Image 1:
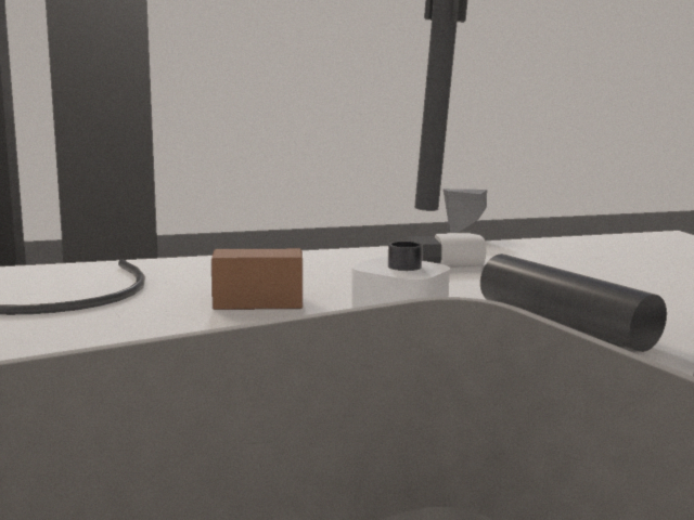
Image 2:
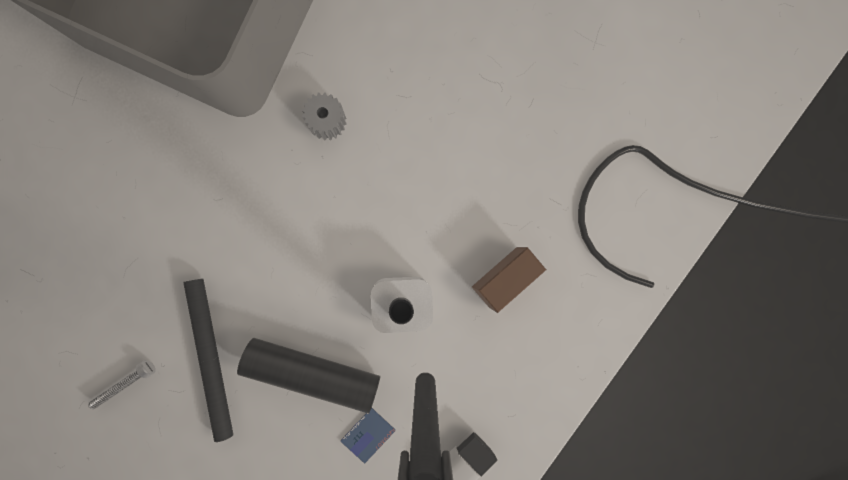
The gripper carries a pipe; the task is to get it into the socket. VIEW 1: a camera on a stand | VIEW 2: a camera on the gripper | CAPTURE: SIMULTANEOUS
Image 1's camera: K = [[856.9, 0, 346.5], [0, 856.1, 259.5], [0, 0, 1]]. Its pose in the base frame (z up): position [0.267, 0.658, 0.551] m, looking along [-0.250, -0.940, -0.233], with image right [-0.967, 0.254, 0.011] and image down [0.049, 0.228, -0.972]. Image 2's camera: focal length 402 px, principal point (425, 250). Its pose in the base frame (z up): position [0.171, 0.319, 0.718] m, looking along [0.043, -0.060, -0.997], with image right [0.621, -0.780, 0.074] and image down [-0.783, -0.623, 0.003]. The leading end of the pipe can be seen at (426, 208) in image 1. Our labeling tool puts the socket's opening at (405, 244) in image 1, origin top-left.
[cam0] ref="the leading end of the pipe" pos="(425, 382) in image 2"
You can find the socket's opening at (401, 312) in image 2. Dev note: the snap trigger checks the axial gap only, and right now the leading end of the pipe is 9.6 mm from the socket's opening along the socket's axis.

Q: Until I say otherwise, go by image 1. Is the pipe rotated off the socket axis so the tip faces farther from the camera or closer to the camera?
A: Farther

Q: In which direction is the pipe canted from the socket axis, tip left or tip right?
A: Left

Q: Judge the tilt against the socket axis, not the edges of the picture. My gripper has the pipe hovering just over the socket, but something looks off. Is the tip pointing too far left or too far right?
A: Too far left.

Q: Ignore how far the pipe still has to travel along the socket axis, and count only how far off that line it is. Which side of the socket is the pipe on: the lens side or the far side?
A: the far side

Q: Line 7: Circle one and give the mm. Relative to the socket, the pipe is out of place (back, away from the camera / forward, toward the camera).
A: Back, away from the camera, 43 mm

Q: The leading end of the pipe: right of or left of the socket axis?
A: Right
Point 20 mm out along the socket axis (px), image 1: (406, 201)
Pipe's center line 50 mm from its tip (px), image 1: (436, 108)
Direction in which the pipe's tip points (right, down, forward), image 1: [-0.07, 0.96, 0.28]
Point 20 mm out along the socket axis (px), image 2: (401, 317)
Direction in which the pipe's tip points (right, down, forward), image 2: [0.00, 0.00, 1.00]
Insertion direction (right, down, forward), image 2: [-0.07, 0.00, 1.00]
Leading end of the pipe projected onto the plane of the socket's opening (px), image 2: (424, 377)
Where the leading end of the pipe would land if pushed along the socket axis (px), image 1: (425, 227)
